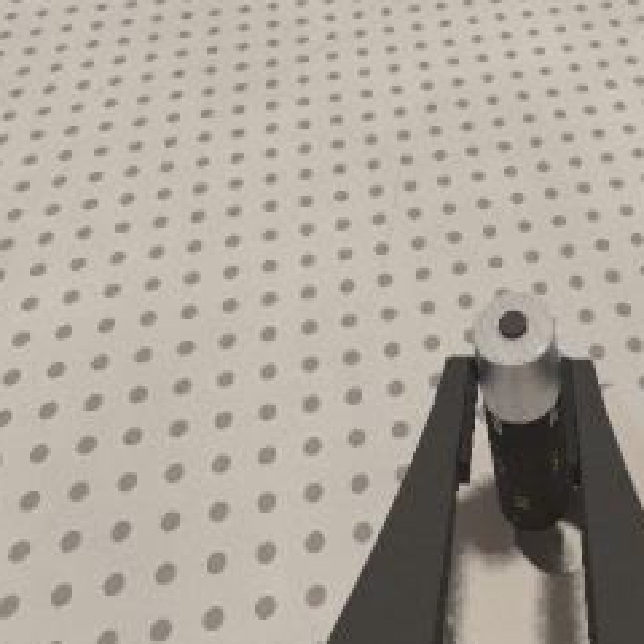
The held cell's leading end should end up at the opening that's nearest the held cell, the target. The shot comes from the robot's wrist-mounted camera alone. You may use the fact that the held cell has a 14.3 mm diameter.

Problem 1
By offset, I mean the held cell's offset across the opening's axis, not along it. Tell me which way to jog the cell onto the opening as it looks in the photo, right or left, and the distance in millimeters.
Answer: Right, 5 millimeters
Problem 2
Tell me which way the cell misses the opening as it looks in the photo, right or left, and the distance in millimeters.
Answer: Left, 5 millimeters
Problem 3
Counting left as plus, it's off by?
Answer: 5 mm
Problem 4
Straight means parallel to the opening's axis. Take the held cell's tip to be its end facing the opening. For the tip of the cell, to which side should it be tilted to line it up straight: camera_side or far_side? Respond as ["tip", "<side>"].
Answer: ["tip", "far_side"]
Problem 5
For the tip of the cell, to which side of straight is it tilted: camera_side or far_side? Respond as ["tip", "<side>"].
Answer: ["tip", "camera_side"]
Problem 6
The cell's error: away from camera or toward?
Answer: Away from the camera.
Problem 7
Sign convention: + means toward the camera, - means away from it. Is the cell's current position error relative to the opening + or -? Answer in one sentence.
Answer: The error is -.
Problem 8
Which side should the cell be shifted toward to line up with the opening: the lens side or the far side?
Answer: the lens side
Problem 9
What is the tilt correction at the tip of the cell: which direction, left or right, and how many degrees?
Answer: Left, 6°
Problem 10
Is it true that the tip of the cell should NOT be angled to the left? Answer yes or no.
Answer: no
